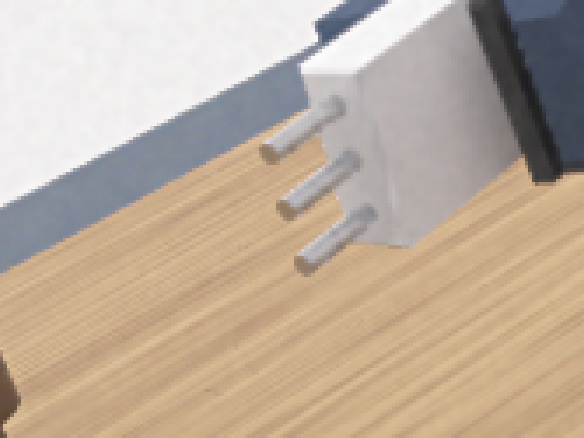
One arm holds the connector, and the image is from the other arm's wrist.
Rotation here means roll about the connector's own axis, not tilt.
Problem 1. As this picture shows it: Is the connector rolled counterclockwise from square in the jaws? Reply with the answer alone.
No
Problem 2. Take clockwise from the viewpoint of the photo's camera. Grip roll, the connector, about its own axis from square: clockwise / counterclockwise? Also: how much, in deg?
7.9° clockwise
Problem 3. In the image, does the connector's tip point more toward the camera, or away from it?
Toward
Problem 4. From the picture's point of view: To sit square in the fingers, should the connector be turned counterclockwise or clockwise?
Counterclockwise
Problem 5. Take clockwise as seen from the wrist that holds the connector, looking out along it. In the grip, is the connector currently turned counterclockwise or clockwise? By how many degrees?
7.9° counterclockwise
